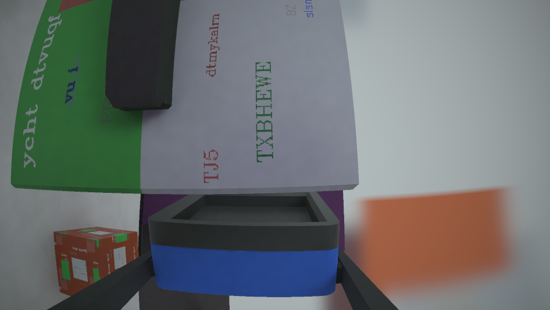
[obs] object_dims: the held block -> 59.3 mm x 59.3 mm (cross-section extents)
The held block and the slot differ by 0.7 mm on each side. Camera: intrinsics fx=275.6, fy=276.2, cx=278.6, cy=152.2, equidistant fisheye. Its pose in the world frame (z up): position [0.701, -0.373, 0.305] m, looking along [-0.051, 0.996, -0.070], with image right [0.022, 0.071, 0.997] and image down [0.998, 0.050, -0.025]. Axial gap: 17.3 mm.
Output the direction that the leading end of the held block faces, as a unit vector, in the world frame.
[1.00, -0.07, 0.01]
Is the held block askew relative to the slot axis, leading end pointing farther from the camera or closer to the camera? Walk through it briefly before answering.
If it were straight, the held block would be seen about 80° from end-on
It's seen about 89° from end-on
Its tail end leans 89 - 80 = 9° farther from the camera, so its leading end points closer to the camera
So: Closer
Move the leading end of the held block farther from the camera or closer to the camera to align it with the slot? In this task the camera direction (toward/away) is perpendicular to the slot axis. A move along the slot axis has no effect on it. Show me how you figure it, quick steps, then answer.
Leading end at (195, 191), slot at (248, 203)
Gap along the axis ≈ 17.3 mm
Pushed straight in, it lands at (200, 259)
Its miss has a component of 49.8 px closer to the camera
Scale that way ≈ 0.76 px/mm
Offset = 49.8 / 0.76 = 65.5 mm
So: Farther
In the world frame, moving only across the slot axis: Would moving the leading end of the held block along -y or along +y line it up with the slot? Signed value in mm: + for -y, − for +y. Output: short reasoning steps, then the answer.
Move right ≈ 16.9 mm, along [0.01, 0.24, 0.97]
Move farther from the camera ≈ 65.7 mm, along [-0.08, 0.97, -0.24]
y: 16.9 × 0.24 + 65.7 × 0.97 = 67.8 mm
So: -67.8
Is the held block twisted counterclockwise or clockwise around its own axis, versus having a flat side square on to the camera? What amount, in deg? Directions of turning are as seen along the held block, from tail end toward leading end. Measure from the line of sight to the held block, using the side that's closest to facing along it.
17° clockwise
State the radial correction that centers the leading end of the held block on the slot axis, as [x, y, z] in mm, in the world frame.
[-5.3, 67.6, 0.5]
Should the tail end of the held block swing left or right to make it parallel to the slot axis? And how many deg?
0°
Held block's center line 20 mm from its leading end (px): (196, 109)
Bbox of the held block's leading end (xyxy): [15, 188, 352, 190]
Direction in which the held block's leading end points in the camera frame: [0.03, 0.99, -0.12]
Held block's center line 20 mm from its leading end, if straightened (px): (195, 106)
